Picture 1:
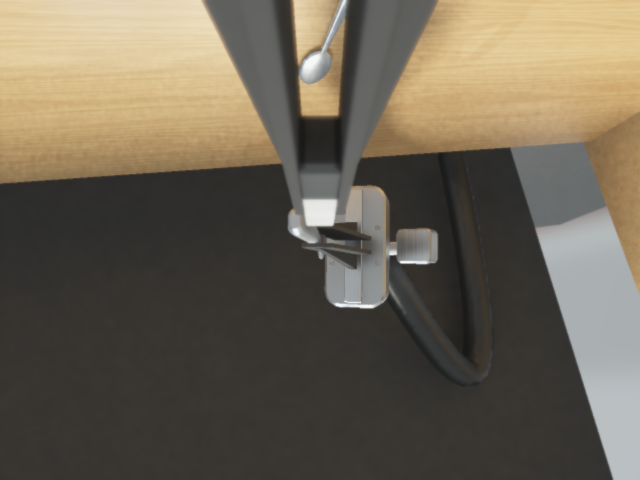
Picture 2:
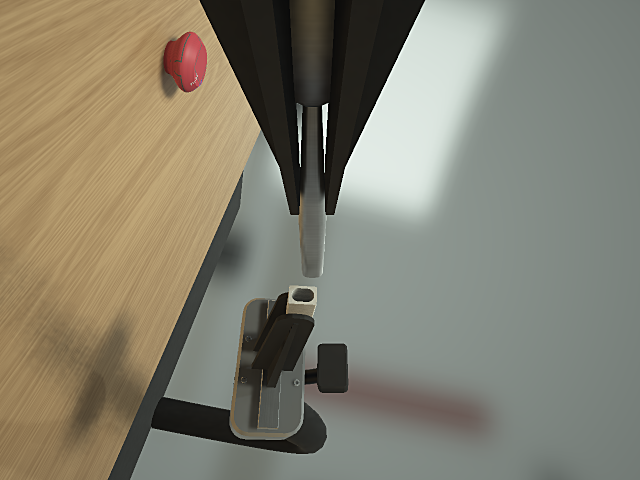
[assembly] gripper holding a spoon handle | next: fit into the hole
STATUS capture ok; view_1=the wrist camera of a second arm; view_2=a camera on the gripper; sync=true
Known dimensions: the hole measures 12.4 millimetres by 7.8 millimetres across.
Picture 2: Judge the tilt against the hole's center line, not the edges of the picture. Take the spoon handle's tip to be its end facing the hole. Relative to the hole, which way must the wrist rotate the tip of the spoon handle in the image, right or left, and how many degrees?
Left, 5 degrees
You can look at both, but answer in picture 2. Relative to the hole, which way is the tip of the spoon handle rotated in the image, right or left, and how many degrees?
Right, 5 degrees
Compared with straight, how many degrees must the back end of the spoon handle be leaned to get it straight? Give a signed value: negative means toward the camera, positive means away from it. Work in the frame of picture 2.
+6°
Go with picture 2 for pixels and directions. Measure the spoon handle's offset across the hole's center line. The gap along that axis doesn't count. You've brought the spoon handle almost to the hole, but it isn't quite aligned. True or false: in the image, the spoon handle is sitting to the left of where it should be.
False
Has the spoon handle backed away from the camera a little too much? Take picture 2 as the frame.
Yes
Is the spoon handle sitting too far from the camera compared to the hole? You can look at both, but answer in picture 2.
Yes
